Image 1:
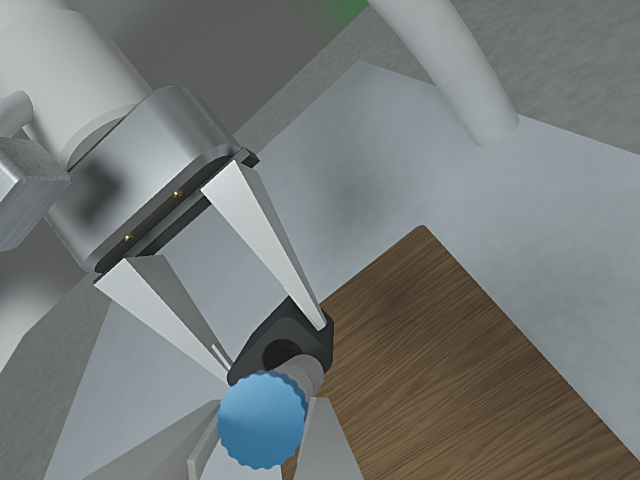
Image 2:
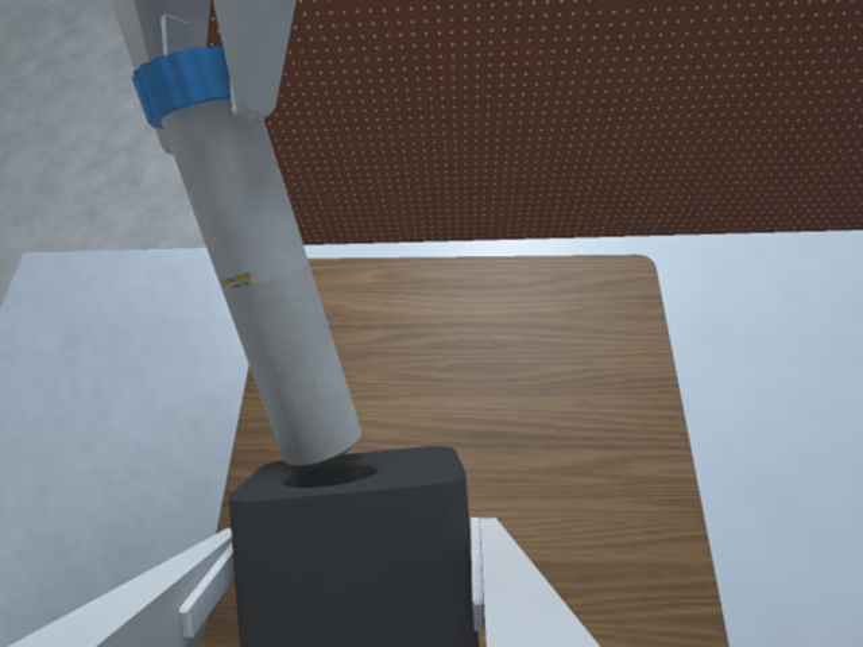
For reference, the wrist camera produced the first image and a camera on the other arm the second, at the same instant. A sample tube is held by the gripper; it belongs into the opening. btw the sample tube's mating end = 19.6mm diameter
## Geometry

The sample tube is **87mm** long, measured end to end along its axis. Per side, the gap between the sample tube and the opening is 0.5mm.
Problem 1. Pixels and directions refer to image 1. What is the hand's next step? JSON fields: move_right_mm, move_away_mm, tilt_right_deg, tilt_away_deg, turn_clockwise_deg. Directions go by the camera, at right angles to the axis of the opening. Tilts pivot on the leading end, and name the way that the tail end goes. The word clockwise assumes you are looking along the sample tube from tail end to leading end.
{"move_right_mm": -11.6, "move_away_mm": -3.1, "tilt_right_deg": 7, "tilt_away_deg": 16, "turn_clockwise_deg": 0}
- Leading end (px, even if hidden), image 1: [303, 375]
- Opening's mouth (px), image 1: [283, 360]
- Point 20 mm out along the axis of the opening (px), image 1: [276, 378]
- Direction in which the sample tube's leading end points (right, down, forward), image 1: [0.09, 0.18, 0.98]
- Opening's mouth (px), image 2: [330, 472]
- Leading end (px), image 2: [323, 447]
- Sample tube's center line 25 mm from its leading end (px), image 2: [291, 351]
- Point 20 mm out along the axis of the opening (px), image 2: [323, 382]
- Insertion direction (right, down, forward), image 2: [0.08, 1.00, -0.01]
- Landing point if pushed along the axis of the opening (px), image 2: [325, 461]
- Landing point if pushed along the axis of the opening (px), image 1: [304, 371]
